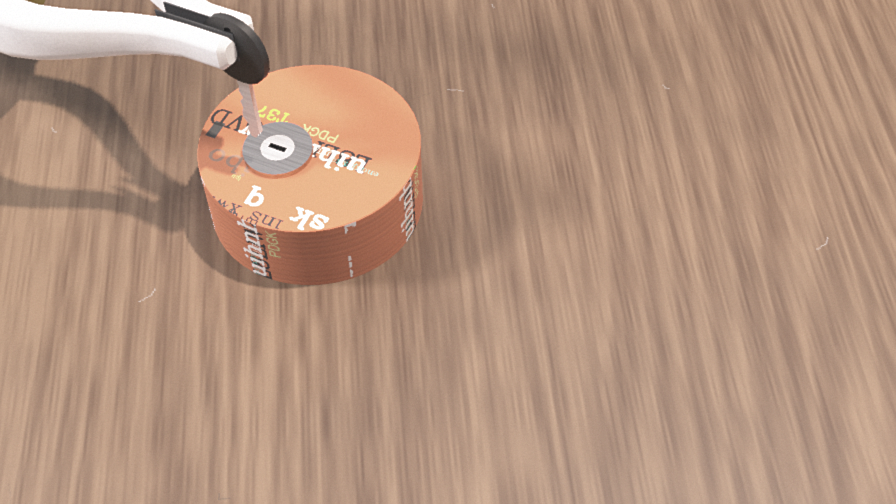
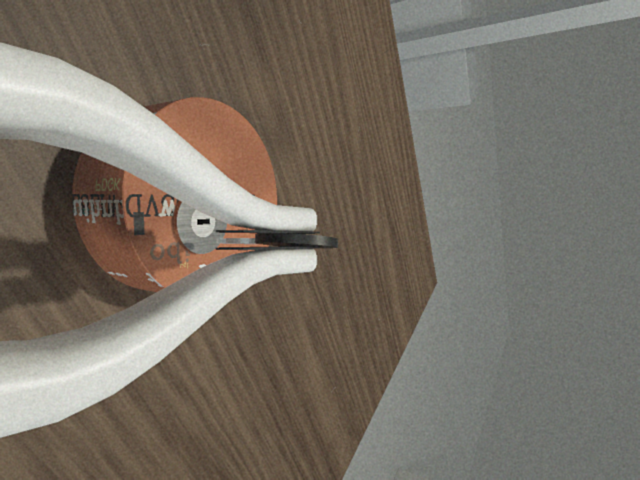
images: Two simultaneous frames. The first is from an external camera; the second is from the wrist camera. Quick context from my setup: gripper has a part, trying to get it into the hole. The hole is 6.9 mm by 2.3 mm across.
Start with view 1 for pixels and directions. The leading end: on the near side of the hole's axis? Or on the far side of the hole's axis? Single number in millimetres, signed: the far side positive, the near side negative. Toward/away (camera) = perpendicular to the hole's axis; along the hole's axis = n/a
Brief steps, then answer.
View 1: leading end at (255, 135), hole at (277, 147)
View 2: leading end at (218, 241), hole at (203, 221)
Let g be the gap along the axis, d the offset away from view 1's camera, and s the offset to the right in view 1
s ≈ -6.9 mm
In view 1 it looks 5.6 mm out along the axis: 0.67 g + 0.74 d + 0.01 s = 5.6
In view 2 it looks 5.8 mm out along the axis: 0.67 g - 0.5 d + 0.56 s = 5.8
Solving: g = 12.0 mm, d = -3.2 mm
So: -3.2
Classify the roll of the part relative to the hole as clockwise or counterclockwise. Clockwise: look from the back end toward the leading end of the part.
Clockwise
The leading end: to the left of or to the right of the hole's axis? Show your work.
Leading end at (255, 135), hole at (277, 147)
Gap along the axis ≈ 12.0 mm
Pushed straight in, it lands at (260, 157)
Its miss has a component of 18.9 px left
Scale that way ≈ 2.75 px/mm
Offset = 18.9 / 2.75 = 6.9 mm
So: Left
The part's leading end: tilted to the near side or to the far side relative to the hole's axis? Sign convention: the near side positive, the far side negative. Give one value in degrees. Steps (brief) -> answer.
Leading end at (255, 135)
50 mm back along its center line: (229, 22)
If it were straight, that would be at (234, 31)
The difference has a component of 9.9 px to the far side
At about 2.1 px/mm, that's 9.9 / 2.1 = 4.7 mm
Its back end leans asin(4.7 / 50) = 5° that way, so its leading end points to the near side
So: +5
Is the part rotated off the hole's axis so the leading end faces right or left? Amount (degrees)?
Right, 1°
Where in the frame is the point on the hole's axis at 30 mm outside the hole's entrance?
(267, 89)
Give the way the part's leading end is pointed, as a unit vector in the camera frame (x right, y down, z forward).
[0.05, 0.67, 0.74]
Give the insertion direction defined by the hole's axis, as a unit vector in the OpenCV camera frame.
[0.01, 0.60, 0.80]
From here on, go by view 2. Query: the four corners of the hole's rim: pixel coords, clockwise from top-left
(196, 219), (210, 218), (210, 224), (196, 225)
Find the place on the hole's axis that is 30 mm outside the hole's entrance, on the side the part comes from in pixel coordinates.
(260, 224)
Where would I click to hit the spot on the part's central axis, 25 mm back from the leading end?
(265, 241)
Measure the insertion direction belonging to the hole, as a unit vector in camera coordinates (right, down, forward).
[-0.84, -0.06, 0.55]
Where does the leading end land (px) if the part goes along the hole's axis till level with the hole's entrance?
(197, 239)
